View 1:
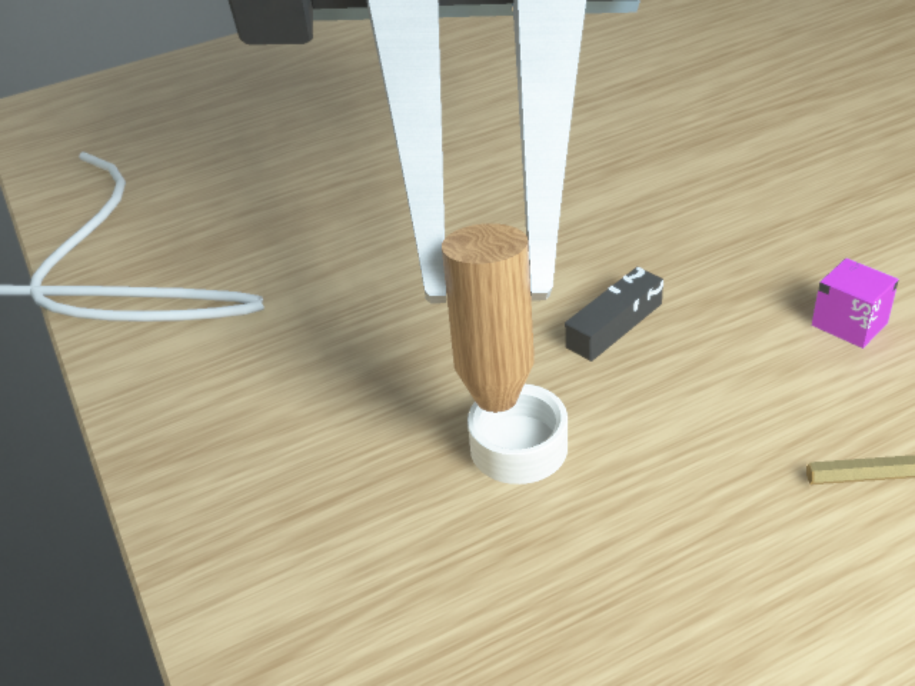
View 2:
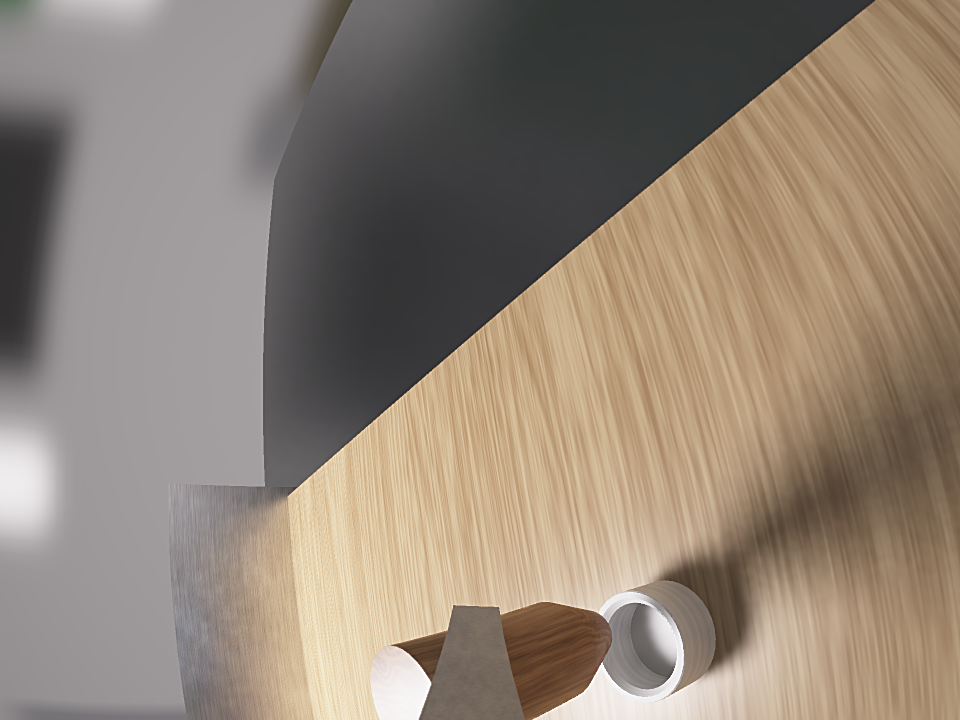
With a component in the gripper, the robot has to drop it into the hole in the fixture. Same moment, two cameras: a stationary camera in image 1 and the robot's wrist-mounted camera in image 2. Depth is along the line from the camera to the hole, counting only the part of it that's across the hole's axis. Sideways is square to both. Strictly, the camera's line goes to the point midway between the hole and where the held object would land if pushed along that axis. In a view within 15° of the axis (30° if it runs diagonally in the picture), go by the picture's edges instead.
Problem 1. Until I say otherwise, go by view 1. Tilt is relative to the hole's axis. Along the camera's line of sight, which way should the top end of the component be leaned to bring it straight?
Toward the camera
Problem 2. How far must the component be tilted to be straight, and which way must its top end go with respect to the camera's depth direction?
8 degrees, top end toward the camera
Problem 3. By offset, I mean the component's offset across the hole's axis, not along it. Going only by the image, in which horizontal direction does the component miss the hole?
Leftward
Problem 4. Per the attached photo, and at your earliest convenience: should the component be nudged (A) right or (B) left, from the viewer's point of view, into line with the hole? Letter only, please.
A
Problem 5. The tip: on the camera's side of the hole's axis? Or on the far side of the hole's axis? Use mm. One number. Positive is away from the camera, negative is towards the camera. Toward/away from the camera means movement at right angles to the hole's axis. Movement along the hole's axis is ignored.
-6
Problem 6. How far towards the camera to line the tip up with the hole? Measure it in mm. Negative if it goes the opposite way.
-6
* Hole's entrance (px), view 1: (517, 417)
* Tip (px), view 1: (496, 400)
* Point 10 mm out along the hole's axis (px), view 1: (516, 398)
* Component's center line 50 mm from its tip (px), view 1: (487, 283)
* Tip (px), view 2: (591, 633)
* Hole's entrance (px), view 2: (635, 648)
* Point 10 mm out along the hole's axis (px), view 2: (613, 657)
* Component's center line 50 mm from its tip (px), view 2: (461, 687)
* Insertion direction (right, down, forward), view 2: [0.84, 0.09, 0.54]
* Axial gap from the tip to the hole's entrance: 15 mm
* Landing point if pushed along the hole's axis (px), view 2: (626, 621)
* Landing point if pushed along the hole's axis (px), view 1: (499, 429)
